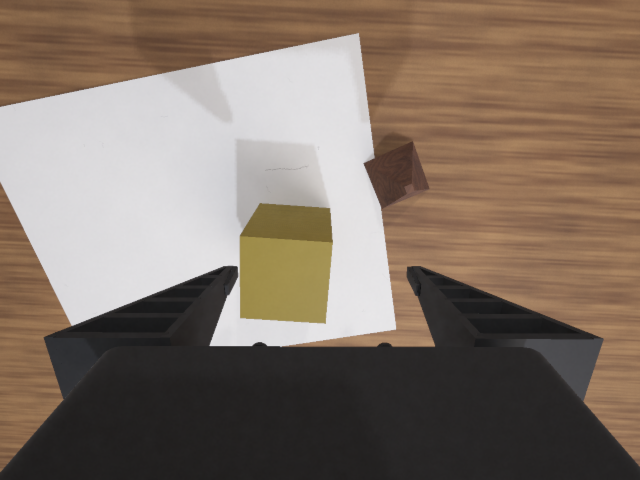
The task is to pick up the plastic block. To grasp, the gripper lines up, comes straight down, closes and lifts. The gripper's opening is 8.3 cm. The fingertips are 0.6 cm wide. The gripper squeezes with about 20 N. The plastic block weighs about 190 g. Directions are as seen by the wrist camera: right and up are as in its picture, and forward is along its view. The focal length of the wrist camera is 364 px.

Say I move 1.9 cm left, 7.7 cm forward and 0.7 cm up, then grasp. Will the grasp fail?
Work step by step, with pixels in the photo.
Open fingertips: (235, 251) and (353, 252)
Their height above the table: 2.8 cm
Way in: clear.
The fingers overlap it by 4.4 cm from their tips.
Width at the pads: 5.3 cm
Once gripped, the pads press on it head-on.
Weight: about 190 g
Center of mass: (289, 257), 0.1 cm horizontally from the middle of where it's gripped
The pads can hold that.
Answer: No.

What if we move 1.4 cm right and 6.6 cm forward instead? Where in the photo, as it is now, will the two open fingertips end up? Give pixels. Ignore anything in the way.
(280, 262) and (403, 262)

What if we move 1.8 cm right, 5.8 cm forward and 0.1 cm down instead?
(285, 264) and (412, 265)
